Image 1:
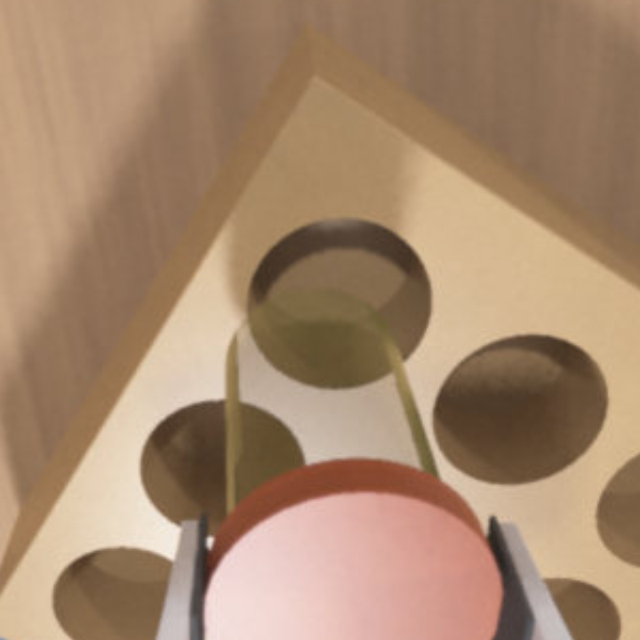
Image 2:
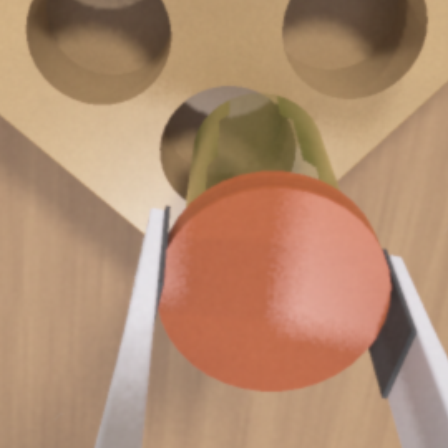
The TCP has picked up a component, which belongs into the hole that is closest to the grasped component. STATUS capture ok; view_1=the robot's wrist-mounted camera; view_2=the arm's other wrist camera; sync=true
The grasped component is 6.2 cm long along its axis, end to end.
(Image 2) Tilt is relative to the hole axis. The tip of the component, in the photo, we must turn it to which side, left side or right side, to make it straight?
left
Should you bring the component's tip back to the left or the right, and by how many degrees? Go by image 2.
The left, 2°
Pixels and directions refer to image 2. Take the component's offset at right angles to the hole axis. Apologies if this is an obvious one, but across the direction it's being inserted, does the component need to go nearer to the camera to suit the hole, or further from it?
further
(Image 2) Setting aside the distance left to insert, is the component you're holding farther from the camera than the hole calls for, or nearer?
Nearer
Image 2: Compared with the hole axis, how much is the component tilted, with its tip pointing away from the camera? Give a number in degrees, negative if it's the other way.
1
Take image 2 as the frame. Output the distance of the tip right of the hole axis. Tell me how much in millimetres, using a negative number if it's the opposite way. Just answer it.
6.6
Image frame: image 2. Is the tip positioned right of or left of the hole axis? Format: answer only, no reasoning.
right
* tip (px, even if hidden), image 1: (311, 365)
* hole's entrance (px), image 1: (339, 308)
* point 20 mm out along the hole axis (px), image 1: (346, 361)
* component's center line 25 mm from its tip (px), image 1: (324, 445)
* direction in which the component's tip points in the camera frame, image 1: [-0.03, -0.57, 0.82]
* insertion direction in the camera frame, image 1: [0.01, -0.57, 0.82]
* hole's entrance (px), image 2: (227, 152)
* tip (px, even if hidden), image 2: (257, 155)
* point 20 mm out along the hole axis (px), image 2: (231, 184)
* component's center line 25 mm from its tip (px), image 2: (262, 199)
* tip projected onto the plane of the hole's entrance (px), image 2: (253, 137)
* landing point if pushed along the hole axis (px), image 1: (309, 333)
